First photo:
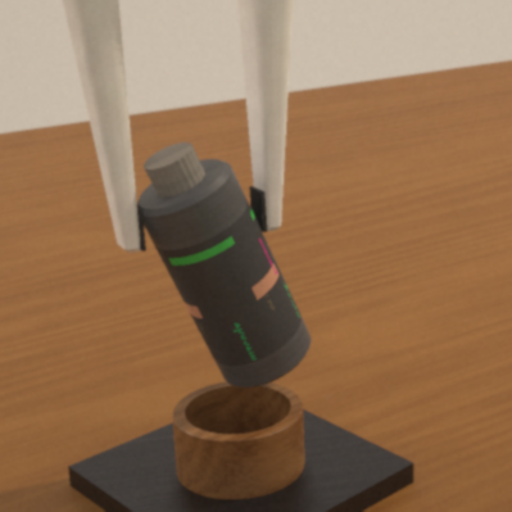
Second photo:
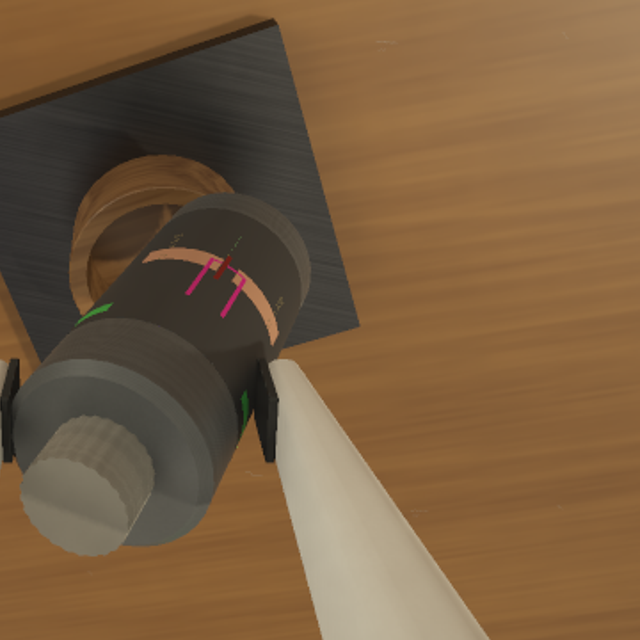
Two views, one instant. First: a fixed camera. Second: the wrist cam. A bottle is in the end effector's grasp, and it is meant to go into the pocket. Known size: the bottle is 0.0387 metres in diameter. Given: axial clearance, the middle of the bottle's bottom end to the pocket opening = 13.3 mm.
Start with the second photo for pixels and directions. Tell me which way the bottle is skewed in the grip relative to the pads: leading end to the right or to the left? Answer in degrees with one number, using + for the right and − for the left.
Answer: 22
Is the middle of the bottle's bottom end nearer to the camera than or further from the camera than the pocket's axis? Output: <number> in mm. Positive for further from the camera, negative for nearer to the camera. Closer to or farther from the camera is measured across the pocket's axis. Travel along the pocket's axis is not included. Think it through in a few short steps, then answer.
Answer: The second photo: leading end at [235, 261], pocket at [163, 275]
The first photo: leading end at [268, 358], pocket at [238, 408]
Let g be the gap along the axis, d the offset away from the second photo's camera, and s the offset to the right in the second photo
s ≈ 18.9 mm
In the second photo it looks -1.8 mm out along the axis: 0.45 g + 0.89 d - 0.08 s = -1.8
In the first photo it looks 18.8 mm out along the axis: 0.89 g - 0.4 d + 0.22 s = 18.8
Solving: g = 13.3 mm, d = -7.0 mm
Answer: -7.0
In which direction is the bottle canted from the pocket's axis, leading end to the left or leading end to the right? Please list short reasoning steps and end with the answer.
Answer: Leading end at [235, 261]
50 mm back along its center line: [168, 362]
If it were straight, that would be at [263, 371]
The difference has a component of 91.5 px to the left
At about 4.96 px/mm, that's 91.5 / 4.96 = 18.4 mm
Its tail end leans asin(18.4 / 50) = 22° that way, so its leading end points to the right
Answer: Right
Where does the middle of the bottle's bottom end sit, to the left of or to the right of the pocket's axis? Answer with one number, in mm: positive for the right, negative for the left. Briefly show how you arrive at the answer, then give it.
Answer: Leading end at [235, 261], pocket at [163, 275]
Gap along the axis ≈ 13.3 mm
Pushed straight in, it lands at [229, 239]
Its miss has a component of 71.1 px to the right
Scale that way ≈ 3.76 px/mm
Offset = 71.1 / 3.76 = 18.9 mm
Answer: 18.9
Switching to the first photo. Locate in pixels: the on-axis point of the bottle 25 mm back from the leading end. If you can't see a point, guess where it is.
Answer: [244, 309]
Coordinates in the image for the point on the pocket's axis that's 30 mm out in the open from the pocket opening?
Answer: [234, 338]
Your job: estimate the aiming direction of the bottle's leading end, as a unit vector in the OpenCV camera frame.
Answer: [0.34, 0.84, 0.43]
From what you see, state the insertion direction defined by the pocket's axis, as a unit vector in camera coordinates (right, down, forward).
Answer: [0.01, 0.96, 0.29]
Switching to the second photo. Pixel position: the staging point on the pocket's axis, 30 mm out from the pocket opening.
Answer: [168, 332]
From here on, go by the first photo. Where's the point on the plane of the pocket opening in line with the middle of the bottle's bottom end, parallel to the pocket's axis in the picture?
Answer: [269, 388]
